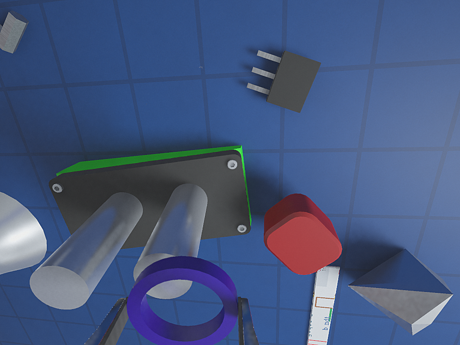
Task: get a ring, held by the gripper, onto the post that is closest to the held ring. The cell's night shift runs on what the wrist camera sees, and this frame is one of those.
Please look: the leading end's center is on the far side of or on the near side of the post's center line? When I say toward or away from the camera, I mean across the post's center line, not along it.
Far side

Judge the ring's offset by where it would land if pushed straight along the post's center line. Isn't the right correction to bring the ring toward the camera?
Yes

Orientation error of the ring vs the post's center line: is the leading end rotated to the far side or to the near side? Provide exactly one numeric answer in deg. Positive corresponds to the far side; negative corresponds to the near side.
1

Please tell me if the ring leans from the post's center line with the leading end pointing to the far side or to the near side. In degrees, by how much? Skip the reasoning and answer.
Far side, 1°

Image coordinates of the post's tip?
(163, 277)

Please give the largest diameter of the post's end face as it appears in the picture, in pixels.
60 px

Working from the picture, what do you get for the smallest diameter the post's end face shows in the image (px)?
45 px

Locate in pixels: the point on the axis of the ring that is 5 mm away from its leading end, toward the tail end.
(183, 310)

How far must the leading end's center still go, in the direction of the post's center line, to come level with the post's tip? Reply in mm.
5.5 mm

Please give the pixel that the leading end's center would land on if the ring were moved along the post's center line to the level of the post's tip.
(188, 285)
